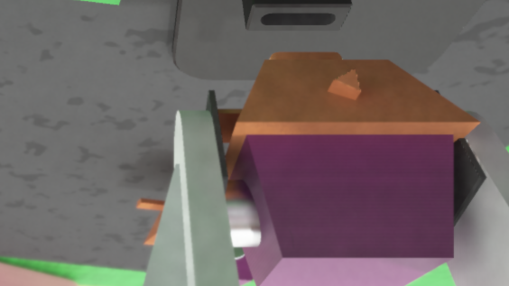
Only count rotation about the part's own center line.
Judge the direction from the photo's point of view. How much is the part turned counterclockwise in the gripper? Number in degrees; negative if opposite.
0.0
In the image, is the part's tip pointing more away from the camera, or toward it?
Away
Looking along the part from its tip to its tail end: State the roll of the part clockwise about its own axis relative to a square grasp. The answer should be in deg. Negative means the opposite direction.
0.0
